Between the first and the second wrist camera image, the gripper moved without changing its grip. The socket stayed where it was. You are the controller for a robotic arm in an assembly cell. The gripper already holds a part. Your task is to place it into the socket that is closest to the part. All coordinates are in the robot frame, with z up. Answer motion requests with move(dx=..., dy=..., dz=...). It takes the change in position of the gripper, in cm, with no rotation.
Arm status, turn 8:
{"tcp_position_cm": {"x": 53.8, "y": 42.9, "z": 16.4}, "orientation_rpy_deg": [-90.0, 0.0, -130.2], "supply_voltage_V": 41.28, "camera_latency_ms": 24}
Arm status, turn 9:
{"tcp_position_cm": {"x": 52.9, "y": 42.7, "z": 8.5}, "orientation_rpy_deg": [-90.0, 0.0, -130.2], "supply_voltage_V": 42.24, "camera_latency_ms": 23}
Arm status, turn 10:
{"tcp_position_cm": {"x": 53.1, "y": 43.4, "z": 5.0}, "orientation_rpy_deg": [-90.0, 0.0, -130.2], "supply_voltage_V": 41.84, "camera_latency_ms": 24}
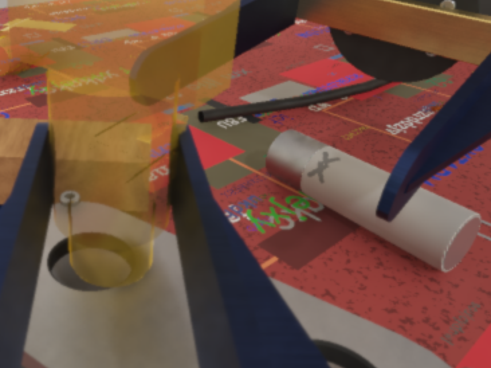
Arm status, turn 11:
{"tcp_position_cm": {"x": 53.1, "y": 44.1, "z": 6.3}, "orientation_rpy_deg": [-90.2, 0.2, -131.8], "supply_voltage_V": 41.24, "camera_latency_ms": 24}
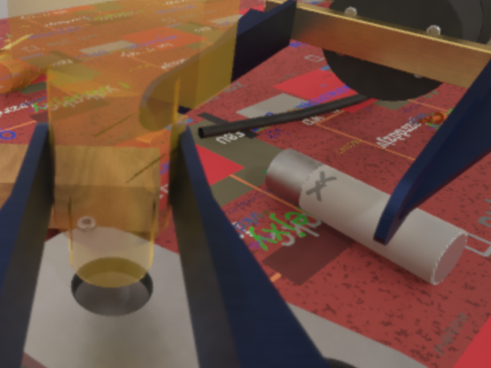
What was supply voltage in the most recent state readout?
41.24 V

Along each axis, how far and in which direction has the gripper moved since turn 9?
{"x": 0.2, "y": 1.4, "z": -2.2}

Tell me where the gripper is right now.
{"x": 53.1, "y": 44.1, "z": 6.3}

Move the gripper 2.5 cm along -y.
move(dx=0.0, dy=-2.5, dz=0.0)
